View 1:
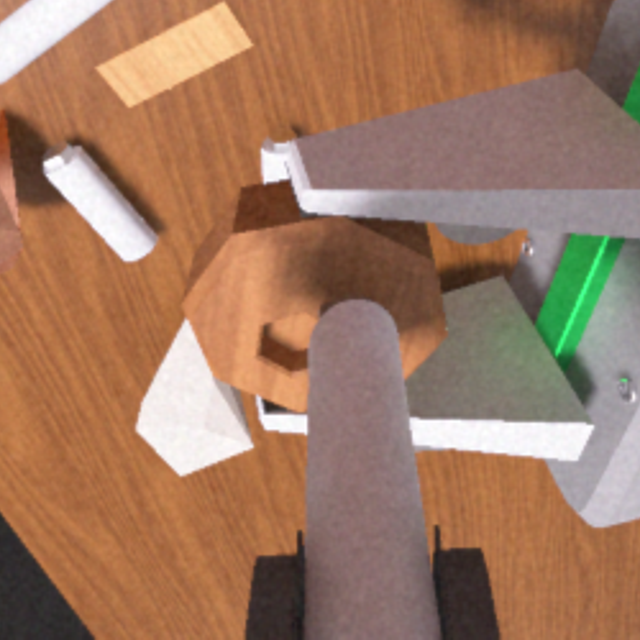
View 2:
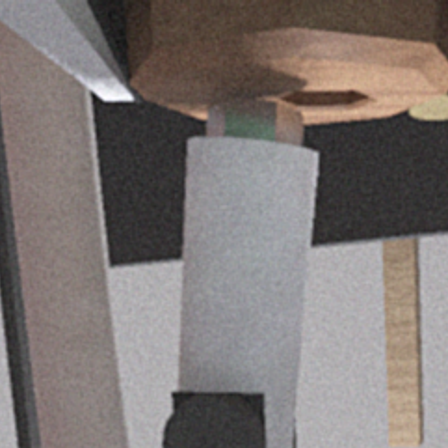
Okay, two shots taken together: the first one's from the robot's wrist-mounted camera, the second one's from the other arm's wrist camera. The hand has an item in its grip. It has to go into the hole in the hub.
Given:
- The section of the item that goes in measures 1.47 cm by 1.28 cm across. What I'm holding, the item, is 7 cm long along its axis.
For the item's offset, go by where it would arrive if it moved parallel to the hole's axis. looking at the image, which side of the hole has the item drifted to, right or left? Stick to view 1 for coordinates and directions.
right

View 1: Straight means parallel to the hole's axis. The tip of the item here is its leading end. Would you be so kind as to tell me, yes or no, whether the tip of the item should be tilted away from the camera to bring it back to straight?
No

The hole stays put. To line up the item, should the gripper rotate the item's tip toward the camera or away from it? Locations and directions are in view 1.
Rotate the tip 6° toward the camera.

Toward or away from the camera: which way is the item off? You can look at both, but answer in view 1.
Toward the camera

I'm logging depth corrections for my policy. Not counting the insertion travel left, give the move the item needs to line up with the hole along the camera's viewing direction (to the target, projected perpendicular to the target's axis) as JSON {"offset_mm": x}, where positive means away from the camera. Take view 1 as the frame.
{"offset_mm": 9}

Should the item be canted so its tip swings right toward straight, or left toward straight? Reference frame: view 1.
Right

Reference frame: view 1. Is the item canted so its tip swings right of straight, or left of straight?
Left
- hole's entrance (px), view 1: [298, 346]
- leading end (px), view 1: [351, 322]
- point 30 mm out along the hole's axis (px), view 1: [286, 512]
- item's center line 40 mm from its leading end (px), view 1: [366, 549]
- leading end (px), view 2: [256, 108]
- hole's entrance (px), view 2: [324, 101]
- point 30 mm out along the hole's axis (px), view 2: [326, 290]
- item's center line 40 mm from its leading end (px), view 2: [239, 370]
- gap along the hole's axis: 0.002 m
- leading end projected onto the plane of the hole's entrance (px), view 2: [255, 90]
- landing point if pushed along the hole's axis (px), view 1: [351, 311]

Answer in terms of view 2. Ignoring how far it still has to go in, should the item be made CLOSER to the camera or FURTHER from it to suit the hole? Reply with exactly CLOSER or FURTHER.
FURTHER

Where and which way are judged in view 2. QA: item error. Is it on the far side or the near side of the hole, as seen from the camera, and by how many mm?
Near side, 8 mm

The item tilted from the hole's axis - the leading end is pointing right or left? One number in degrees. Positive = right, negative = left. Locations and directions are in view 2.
+6

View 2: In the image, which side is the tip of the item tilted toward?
Right
